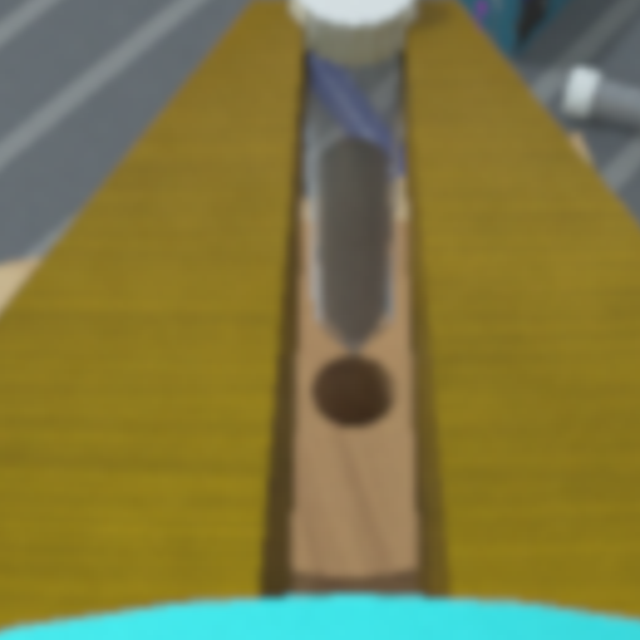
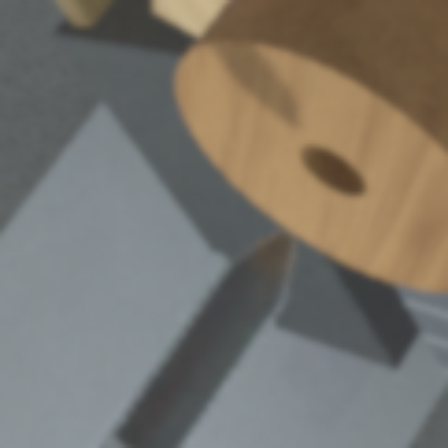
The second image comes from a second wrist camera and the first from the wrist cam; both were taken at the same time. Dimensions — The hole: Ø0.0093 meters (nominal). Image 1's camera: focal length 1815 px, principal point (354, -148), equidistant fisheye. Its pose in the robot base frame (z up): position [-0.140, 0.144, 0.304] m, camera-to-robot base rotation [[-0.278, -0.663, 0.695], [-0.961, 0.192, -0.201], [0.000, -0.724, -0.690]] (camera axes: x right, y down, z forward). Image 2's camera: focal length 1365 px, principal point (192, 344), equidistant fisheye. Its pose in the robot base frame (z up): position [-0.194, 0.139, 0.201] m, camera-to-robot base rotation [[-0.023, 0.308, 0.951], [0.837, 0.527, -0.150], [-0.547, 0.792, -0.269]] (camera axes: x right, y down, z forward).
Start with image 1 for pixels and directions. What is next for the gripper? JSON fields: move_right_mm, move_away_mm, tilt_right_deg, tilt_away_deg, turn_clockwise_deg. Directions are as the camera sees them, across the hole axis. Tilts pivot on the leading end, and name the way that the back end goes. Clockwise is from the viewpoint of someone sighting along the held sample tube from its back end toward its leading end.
{"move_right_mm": 0.0, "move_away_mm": 0.0, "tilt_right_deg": 0, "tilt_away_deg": 0, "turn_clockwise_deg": 0}
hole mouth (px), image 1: (353, 391)
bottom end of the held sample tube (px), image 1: (354, 345)
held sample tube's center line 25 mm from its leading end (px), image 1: (354, 207)
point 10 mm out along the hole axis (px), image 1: (353, 344)
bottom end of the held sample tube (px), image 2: (289, 233)
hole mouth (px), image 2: (332, 171)
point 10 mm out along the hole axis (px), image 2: (289, 234)
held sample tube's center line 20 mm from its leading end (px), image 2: (196, 369)
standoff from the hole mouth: 1.0 cm
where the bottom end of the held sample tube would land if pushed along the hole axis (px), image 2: (332, 171)
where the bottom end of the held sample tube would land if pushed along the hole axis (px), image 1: (354, 391)
